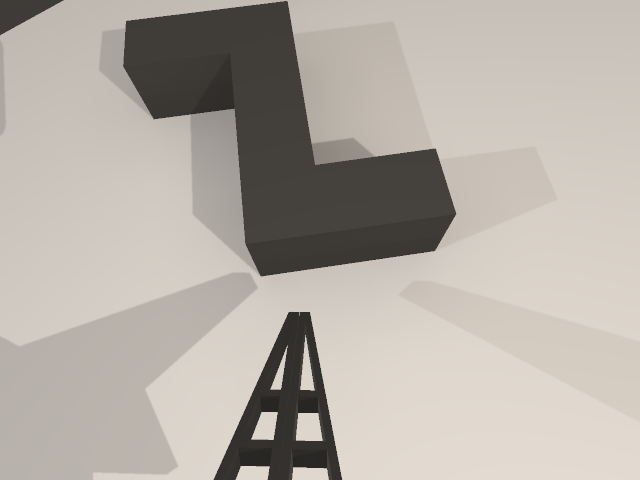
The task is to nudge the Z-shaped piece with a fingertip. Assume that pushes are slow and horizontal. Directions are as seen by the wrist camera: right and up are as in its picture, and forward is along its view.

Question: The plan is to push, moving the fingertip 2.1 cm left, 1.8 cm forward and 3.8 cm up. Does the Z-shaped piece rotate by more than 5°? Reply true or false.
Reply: true
